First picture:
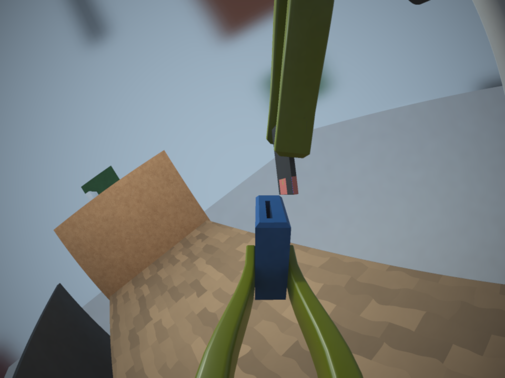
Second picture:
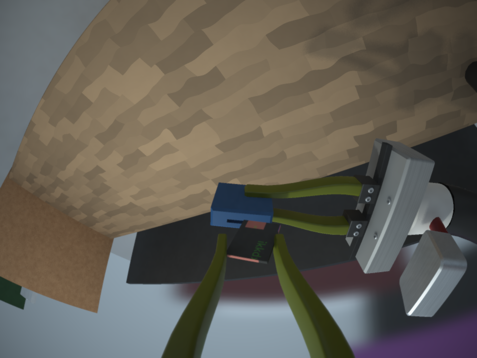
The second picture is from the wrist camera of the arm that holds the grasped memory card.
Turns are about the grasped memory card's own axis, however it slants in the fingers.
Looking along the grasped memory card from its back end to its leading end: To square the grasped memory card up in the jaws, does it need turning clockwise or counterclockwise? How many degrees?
7° clockwise
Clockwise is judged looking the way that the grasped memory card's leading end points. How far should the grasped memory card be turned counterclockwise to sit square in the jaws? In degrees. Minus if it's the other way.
-7
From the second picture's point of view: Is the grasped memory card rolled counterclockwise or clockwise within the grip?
Counterclockwise
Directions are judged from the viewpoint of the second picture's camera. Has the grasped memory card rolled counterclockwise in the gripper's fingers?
Yes
